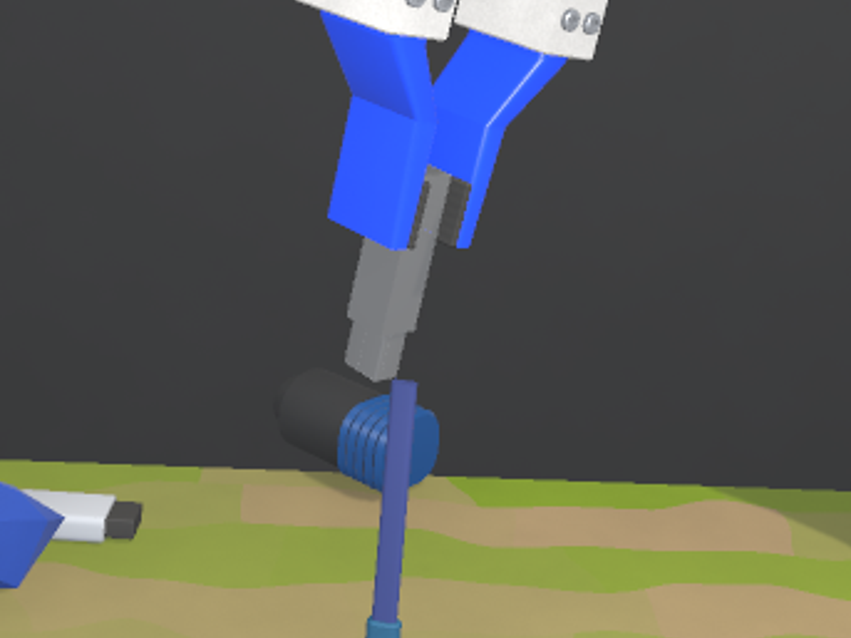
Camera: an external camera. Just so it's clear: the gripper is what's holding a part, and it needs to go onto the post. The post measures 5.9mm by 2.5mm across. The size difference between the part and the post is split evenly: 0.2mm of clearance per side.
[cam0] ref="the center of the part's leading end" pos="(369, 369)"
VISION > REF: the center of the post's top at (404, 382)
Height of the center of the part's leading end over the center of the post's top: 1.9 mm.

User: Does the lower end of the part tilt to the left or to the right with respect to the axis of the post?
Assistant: Left
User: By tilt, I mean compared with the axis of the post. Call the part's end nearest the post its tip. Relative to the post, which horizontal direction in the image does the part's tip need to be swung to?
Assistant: Right
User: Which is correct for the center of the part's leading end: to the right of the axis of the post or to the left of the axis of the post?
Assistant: Left
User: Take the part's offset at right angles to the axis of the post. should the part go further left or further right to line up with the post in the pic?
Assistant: further right
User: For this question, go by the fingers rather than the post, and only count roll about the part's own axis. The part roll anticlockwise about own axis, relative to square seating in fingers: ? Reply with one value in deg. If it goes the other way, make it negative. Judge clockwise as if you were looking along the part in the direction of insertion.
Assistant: 0
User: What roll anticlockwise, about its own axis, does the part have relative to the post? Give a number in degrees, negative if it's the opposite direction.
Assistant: -32
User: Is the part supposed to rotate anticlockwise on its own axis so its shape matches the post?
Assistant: Yes
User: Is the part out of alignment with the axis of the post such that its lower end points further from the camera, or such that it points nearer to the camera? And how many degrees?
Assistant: 3 degrees further
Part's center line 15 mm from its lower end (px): (384, 307)
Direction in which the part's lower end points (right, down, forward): [-0.23, 0.96, 0.19]
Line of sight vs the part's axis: 66 degrees
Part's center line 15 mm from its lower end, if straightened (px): (375, 305)
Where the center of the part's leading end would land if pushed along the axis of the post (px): (369, 378)
